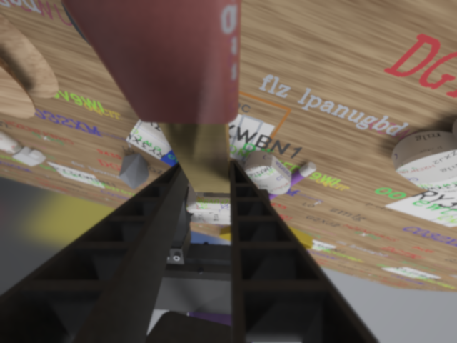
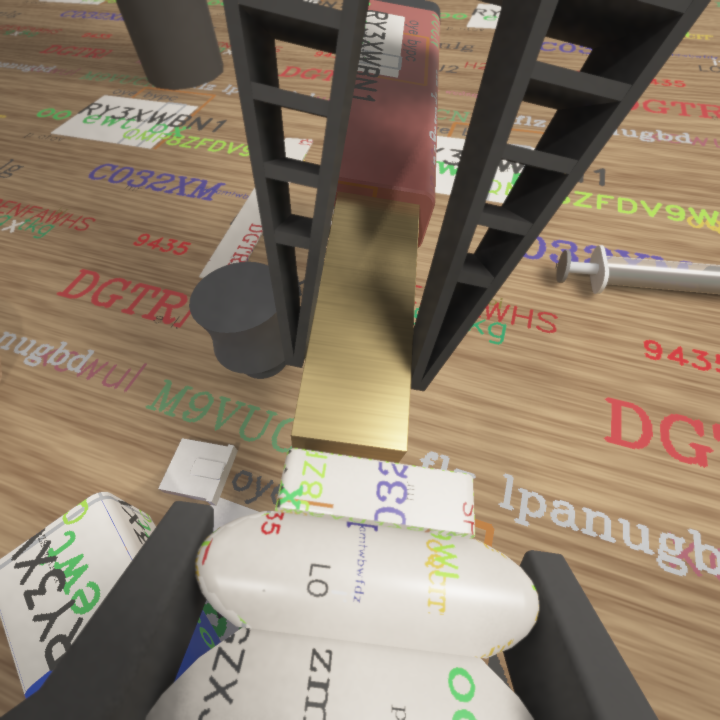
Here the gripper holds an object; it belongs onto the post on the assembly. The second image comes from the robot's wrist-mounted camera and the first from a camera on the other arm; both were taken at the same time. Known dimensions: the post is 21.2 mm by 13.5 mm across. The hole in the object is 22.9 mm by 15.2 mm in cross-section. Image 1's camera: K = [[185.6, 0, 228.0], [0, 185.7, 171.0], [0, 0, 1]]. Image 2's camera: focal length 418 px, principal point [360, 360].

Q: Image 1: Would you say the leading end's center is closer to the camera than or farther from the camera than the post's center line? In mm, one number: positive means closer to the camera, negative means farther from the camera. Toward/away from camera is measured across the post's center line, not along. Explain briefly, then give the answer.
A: Image 1: leading end at [222, 186], post at [213, 181]
Image 2: leading end at [372, 481], post at [346, 453]
Let g be the gap along the axis, d the offset away from image 1's camera, and s the offset to the right in image 1
s ≈ 5.0 mm
In image 1 it looks 4.2 mm out along the axis: 0.41 g - 0.91 d + 0.05 s = 4.2
In image 2 it looks 4.5 mm out along the axis: 0.96 g + 0.26 d + 0.08 s = 4.5
Solving: g = 4.9 mm, d = -2.2 mm
=> 2.2
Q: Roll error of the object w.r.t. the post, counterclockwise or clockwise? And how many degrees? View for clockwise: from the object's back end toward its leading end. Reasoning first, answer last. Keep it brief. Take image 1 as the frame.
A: Across its leading end, its midline runs from [197, 185] to [247, 187]
Matched to the post, that would run from [197, 185] to [247, 187]
So it's rolled about 0°
=> 0°
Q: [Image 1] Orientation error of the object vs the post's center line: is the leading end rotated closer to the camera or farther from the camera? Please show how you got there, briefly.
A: Leading end at [222, 186]
50 mm back along its center line: [224, 212]
If it were straight, that would be at [225, 207]
The difference has a component of 4.1 px closer to the camera
At about 1.14 px/mm, that's 4.1 / 1.14 = 3.6 mm
Its back end leans asin(3.6 / 50) = 4° that way, so its leading end points farther from the camera
=> farther
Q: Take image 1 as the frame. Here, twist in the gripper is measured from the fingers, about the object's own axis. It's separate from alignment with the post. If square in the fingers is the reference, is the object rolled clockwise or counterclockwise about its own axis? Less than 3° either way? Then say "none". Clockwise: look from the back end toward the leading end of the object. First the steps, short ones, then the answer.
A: Across its leading end, its midline runs from [197, 185] to [247, 187]
Square in the fingers, that would run from [197, 185] to [247, 187]
So it's rolled about 0°
=> none
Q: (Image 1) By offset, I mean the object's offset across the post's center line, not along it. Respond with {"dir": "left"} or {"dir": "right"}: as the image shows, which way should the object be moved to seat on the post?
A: {"dir": "left"}
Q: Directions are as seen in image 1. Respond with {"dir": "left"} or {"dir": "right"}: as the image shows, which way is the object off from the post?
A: {"dir": "right"}
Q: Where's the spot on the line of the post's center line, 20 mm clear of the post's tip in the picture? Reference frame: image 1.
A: [216, 193]
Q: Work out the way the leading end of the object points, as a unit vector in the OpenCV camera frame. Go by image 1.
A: [-0.02, -0.52, -0.86]
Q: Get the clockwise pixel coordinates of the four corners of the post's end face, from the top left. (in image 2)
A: [290, 435], [407, 450], [394, 469], [292, 455]
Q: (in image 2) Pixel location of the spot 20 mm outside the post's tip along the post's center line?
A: [332, 568]
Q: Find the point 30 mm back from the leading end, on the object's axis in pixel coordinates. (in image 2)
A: [353, 682]
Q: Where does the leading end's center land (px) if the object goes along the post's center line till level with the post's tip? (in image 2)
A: [374, 456]
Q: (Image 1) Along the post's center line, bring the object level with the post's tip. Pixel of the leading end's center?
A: [221, 183]
